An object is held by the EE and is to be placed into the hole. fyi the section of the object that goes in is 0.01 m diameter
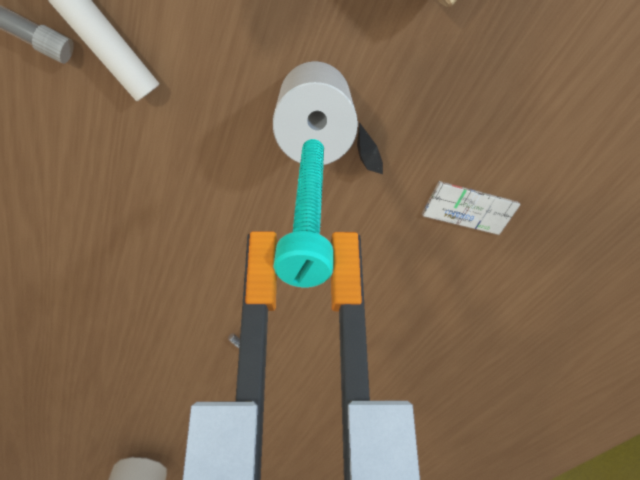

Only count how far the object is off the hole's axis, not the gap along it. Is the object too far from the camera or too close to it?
Too close to the camera, by 3 mm.
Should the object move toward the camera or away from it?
away
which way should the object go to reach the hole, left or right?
right
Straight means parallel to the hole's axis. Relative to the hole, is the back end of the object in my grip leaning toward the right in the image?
No
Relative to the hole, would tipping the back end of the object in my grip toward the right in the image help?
Yes
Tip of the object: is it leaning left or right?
Right.
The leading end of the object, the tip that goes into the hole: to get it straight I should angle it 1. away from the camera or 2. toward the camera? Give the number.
1
